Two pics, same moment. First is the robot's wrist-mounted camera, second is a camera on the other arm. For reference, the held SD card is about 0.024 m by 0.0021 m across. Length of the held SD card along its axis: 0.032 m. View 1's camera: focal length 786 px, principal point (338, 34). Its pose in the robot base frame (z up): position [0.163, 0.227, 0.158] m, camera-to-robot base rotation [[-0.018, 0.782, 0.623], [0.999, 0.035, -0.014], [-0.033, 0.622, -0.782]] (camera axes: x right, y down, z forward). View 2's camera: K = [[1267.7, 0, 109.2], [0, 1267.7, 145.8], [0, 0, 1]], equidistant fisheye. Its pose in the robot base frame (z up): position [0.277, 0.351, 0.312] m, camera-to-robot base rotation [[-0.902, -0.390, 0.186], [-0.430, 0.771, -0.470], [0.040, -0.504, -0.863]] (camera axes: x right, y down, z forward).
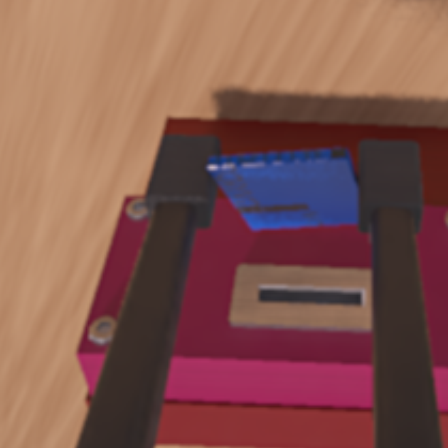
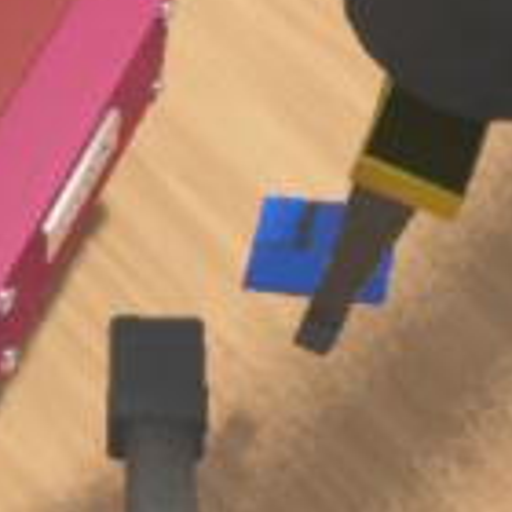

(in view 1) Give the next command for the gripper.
Tilt the held SD card's back end 10 degrees right and 19 degrees away from the camera, pivoting on its leading end. Move the held SD card 10.9 mm away from the camera. Then guide it straight in.
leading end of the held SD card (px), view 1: (310, 221)
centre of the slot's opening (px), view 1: (310, 295)
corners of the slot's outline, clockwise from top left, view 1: (259, 286), (363, 290), (362, 305), (257, 300)
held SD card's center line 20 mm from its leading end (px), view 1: (290, 184)
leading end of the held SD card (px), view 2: (254, 241)
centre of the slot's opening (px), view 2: (83, 186)
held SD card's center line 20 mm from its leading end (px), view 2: (340, 250)
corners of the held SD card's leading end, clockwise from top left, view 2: (264, 194), (266, 199), (242, 290), (241, 285)
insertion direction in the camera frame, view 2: [-0.90, -0.39, 0.19]
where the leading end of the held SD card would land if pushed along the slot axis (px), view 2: (83, 167)
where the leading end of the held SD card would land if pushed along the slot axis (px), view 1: (311, 336)
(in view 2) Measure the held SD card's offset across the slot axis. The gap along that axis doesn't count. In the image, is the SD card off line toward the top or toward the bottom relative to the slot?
Toward the top
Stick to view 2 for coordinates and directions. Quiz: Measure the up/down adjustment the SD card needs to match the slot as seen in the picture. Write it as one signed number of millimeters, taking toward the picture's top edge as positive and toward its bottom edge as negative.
-4.1 mm
